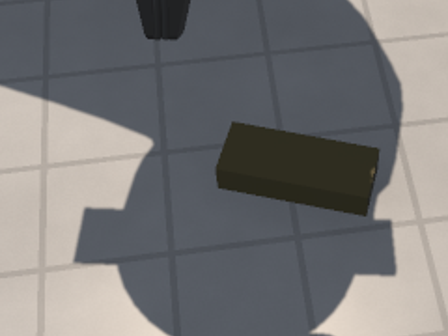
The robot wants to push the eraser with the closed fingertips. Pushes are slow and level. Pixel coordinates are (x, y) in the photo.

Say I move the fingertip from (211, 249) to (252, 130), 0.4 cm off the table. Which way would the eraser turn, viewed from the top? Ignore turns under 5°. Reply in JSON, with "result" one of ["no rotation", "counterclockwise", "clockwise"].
{"result": "clockwise"}
